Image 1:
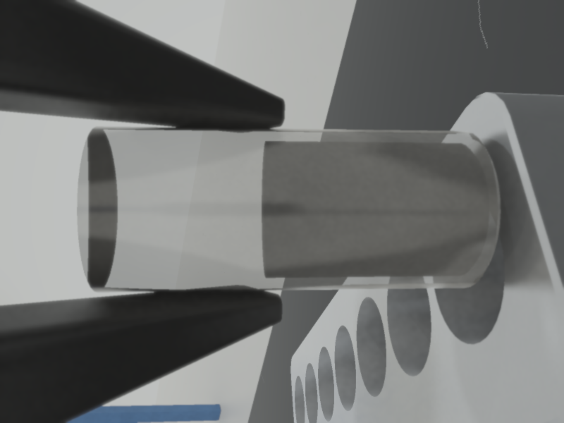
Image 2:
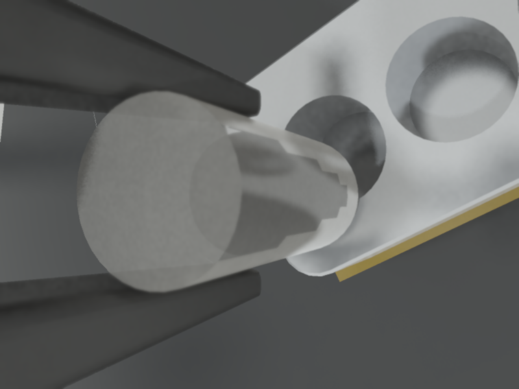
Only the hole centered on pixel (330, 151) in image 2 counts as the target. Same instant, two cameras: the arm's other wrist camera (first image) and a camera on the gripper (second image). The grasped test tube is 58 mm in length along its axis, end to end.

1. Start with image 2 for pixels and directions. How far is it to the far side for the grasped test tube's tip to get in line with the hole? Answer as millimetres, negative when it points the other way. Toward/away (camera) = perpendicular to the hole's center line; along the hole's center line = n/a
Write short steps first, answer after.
Image 2: tip at [305, 195], hole at [330, 151]
Image 1: tip at [466, 209], hole at [463, 267]
Let g be the gap along the axis, d the offset away from image 2's camera, and s the offset downward in image 2
s ≈ 10.7 mm
In image 2 it looks 3.2 mm out along the axis: 0.35 g + 0.93 d - 0.12 s = 3.2
In image 1 it looks -0.8 mm out along the axis: 0.89 g - 0.44 d - 0.11 s = -0.8
Solving: g = 2.4 mm, d = 3.9 mm
So: -3.9

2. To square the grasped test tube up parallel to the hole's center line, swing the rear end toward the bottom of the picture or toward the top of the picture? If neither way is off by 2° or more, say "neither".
neither

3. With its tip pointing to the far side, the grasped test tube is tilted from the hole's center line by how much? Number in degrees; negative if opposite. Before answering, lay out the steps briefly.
If it were straight, the grasped test tube would be seen about 23° from end-on
It's seen about 19° from end-on
Its rear end leans 23 - 19 = 4° to the near side, so its tip points to the far side
So: 4

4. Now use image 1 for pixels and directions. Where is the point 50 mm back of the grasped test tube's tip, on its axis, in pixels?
[153, 209]

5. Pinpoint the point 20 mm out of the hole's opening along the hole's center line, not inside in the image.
[351, 268]

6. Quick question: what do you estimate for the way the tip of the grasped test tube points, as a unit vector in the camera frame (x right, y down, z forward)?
[1.00, 0.00, 0.09]

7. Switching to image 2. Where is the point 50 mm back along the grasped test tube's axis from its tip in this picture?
[186, 192]

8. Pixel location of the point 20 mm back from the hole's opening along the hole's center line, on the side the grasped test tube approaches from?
[295, 143]

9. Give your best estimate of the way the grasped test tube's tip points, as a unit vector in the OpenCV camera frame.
[0.42, 0.01, 0.91]

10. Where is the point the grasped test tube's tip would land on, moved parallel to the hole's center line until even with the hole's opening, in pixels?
[308, 195]

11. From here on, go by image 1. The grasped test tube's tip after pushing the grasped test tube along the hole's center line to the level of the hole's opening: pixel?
[479, 209]

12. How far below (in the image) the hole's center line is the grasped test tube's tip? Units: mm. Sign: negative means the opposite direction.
-9.7

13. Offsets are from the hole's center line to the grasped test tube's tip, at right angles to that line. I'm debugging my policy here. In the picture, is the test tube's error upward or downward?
Upward
